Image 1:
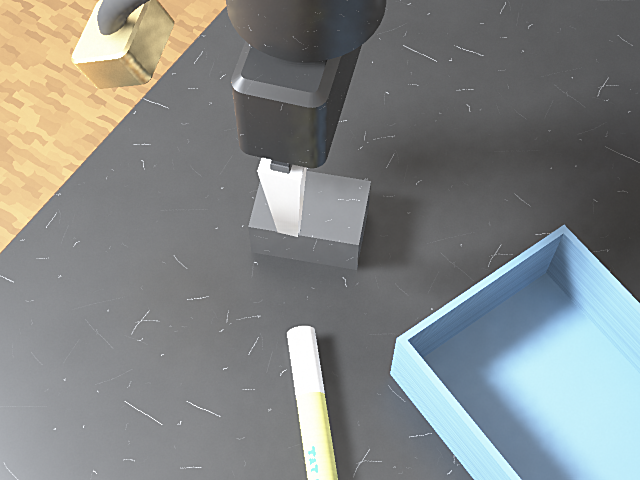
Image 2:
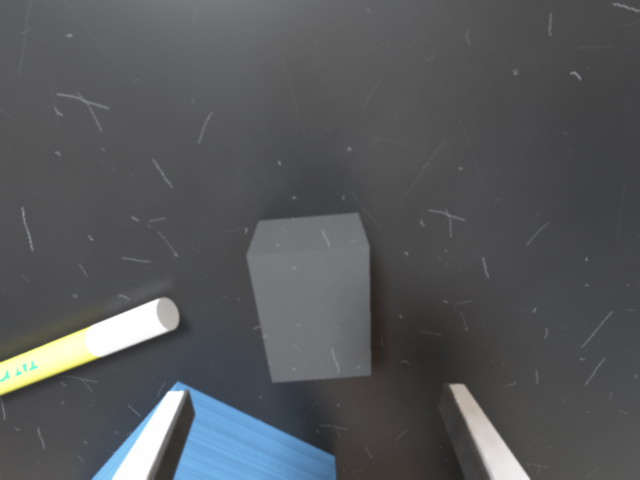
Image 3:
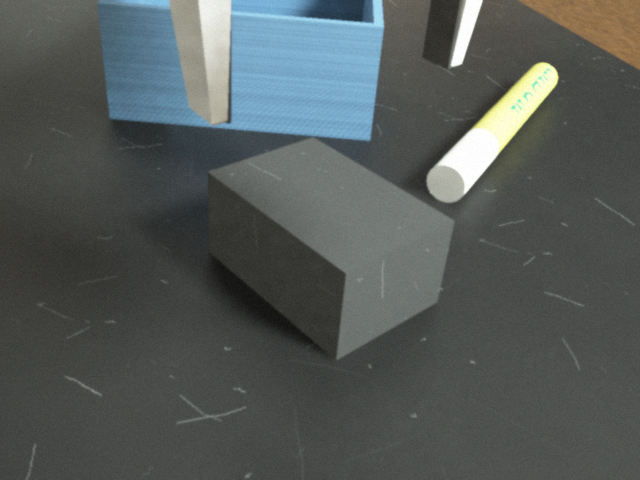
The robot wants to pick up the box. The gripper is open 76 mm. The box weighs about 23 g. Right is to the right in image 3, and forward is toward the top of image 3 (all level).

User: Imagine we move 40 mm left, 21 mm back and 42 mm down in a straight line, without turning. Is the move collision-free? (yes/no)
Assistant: no
